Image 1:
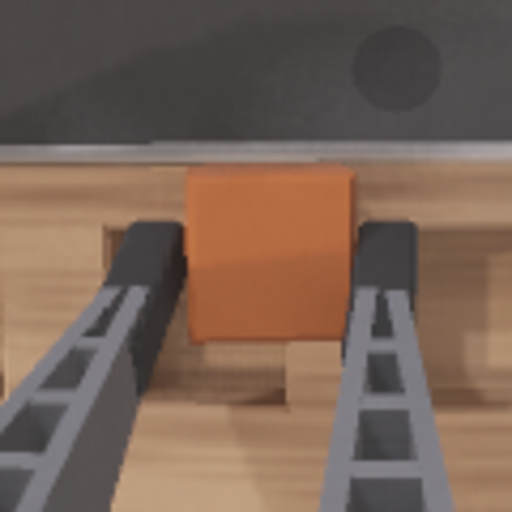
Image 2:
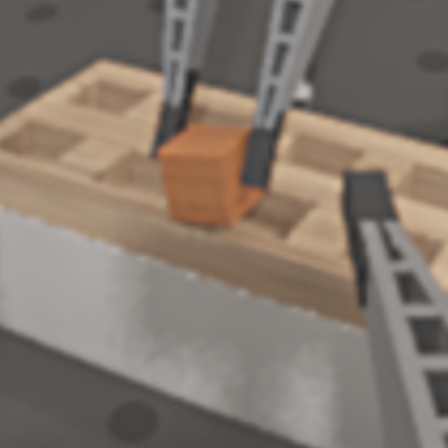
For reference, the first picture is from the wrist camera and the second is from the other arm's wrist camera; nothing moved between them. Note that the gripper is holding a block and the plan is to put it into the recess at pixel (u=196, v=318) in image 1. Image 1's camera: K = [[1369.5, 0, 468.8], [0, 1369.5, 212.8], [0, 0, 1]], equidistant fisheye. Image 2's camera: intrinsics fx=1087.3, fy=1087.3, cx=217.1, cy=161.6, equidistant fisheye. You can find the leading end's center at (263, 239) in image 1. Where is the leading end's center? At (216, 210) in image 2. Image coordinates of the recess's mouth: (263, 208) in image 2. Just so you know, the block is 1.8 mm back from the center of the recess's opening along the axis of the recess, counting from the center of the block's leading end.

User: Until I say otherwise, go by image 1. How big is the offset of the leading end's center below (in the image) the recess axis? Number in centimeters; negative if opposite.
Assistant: -1.05
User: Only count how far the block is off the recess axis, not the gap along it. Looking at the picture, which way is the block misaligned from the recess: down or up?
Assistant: Up
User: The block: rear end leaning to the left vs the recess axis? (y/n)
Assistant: No
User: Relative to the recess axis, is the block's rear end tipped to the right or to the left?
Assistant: Right
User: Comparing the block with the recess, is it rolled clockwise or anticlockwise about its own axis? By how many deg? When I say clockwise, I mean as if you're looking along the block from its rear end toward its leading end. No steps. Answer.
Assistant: 0.0 deg
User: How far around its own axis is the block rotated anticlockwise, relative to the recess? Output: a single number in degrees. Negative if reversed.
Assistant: 0.0
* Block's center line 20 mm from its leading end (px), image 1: (271, 258)
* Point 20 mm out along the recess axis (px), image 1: (162, 347)
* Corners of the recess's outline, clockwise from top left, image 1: (108, 229), (282, 230), (286, 407), (114, 403)
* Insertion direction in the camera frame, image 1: [0.00, -0.09, 1.00]
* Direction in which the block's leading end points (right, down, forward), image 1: [-0.19, -0.08, 0.98]
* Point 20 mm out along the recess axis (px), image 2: (267, 144)
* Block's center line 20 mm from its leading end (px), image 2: (206, 142)
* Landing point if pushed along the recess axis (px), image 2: (216, 215)
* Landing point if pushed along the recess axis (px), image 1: (265, 238)
